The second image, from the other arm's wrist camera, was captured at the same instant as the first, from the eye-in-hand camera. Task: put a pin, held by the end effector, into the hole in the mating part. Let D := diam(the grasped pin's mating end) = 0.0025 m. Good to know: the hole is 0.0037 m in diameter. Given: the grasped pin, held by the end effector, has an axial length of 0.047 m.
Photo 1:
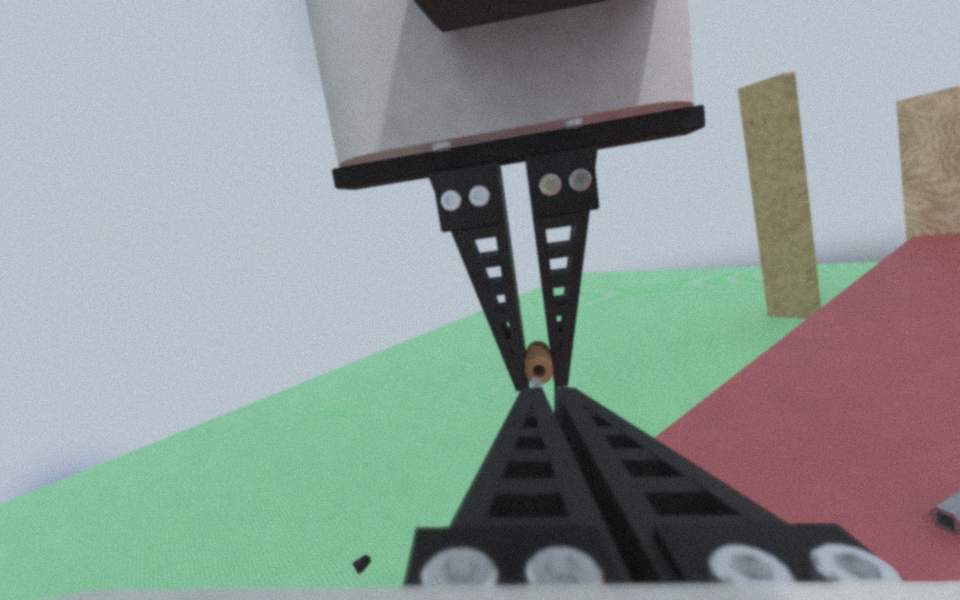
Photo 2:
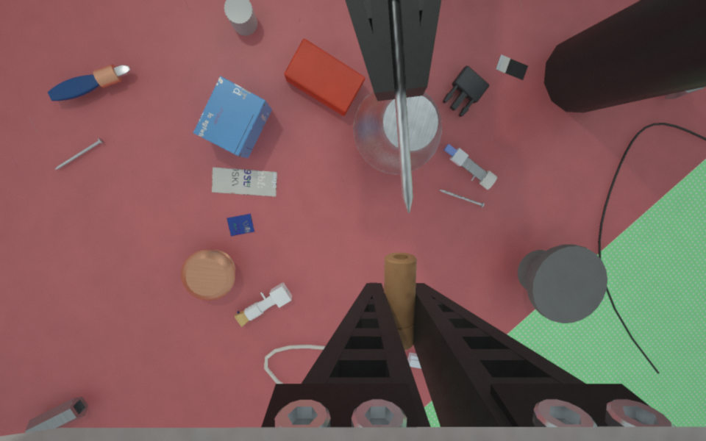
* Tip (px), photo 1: [533, 377]
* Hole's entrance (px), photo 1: [539, 371]
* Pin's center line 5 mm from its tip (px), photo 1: [536, 383]
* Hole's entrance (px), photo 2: [400, 256]
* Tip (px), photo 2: [408, 212]
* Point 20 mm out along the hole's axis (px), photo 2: [403, 175]
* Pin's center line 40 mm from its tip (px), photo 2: [395, 28]
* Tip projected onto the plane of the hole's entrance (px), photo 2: [407, 259]
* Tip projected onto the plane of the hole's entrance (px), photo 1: [533, 366]

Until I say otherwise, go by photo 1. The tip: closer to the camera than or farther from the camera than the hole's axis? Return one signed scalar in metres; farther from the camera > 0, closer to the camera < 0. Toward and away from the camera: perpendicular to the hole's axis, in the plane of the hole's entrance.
-0.0016

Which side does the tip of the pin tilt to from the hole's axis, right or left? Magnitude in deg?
Left, 6°

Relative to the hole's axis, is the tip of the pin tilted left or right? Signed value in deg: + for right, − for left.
-6

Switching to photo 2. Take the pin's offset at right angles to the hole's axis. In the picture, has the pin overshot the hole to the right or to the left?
It has overshot to the right.

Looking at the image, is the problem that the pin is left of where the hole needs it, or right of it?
It's right of it.

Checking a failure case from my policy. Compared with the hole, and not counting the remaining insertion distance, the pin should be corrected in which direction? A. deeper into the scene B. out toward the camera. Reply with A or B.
A

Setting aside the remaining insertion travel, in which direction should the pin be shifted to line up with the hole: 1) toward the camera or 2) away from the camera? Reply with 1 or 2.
2
